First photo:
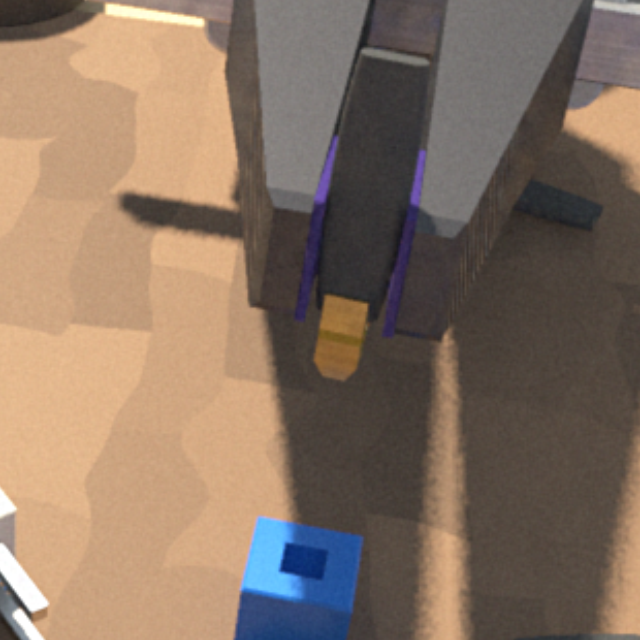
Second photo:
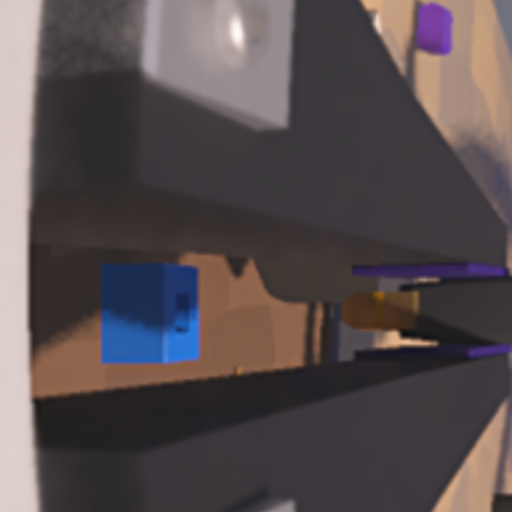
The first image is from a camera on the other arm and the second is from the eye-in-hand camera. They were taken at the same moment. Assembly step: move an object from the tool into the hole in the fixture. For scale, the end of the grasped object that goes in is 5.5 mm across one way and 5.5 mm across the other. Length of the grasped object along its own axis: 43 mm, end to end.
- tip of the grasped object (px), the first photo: x=335, y=373
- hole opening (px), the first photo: x=303, y=561
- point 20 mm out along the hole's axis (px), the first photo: x=322, y=453
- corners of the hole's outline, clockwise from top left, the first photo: x=284, y=541, x=328, y=550, x=322, y=580, x=278, y=572
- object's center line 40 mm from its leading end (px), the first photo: x=390, y=81
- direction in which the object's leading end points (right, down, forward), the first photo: [-0.10, 0.86, 0.50]
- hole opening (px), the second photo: x=183, y=312
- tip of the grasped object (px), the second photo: x=344, y=312
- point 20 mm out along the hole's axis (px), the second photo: x=298, y=311
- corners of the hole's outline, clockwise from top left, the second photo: x=176, y=293, x=189, y=293, x=189, y=332, x=176, y=332
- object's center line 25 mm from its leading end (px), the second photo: x=502, y=309
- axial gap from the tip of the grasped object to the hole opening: 28.9 mm
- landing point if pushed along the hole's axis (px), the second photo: x=170, y=314
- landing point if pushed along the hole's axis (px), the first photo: x=307, y=532

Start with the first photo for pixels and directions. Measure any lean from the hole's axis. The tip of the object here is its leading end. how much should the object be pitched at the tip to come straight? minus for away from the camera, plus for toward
-8°

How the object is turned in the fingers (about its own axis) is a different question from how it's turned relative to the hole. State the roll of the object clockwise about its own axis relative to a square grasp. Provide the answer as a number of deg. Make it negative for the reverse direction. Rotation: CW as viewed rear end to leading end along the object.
+5

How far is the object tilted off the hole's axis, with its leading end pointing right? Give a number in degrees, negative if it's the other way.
-1

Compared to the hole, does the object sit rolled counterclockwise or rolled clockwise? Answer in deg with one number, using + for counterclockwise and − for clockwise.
-5

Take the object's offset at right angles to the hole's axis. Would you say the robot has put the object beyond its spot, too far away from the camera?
Yes

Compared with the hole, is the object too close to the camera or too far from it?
Too far
